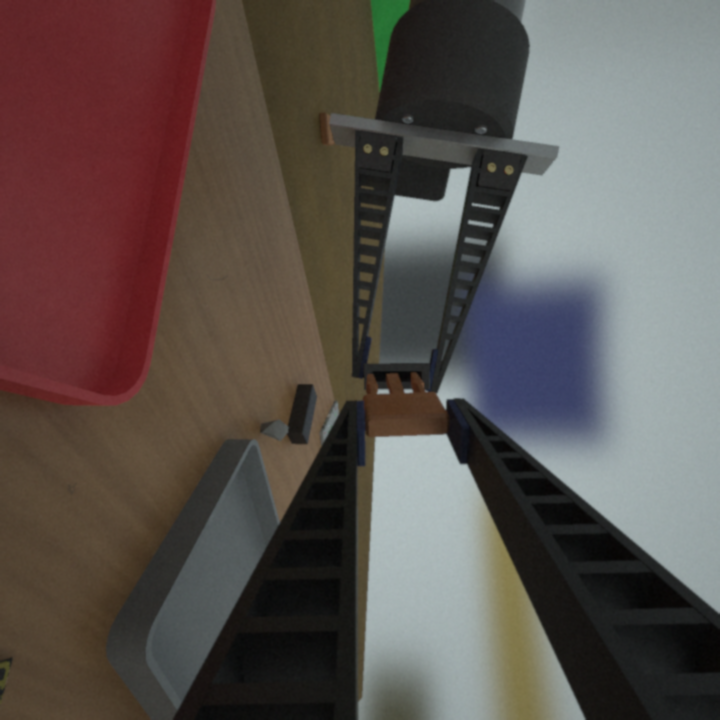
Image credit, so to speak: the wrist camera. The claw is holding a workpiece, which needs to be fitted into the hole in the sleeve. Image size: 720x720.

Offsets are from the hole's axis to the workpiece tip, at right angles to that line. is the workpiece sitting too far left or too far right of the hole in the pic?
too far left
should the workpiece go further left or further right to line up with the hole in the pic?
further right
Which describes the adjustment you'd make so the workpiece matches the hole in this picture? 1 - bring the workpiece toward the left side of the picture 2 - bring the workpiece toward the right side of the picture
2
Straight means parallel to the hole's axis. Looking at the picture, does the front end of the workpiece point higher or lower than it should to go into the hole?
higher
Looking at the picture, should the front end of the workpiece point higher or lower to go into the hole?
lower
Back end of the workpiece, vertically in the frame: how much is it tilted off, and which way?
18°, down
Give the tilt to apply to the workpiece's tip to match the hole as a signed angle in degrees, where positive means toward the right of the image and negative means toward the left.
+7°
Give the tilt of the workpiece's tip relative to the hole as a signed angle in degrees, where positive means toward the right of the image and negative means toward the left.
-7°
